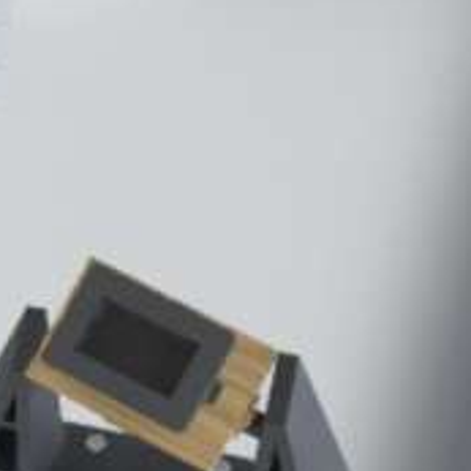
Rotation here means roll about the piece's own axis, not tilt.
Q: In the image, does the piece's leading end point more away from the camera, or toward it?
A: toward

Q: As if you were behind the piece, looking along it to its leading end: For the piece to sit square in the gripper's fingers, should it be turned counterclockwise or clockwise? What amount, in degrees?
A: clockwise, 17.2 degrees

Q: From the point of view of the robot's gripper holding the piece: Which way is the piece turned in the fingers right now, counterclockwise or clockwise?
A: counterclockwise

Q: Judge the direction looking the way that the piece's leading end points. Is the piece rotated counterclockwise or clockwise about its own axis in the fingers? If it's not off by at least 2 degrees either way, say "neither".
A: counterclockwise

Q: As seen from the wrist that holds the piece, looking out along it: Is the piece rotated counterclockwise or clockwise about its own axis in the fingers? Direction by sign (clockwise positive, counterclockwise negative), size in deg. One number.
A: -17.2
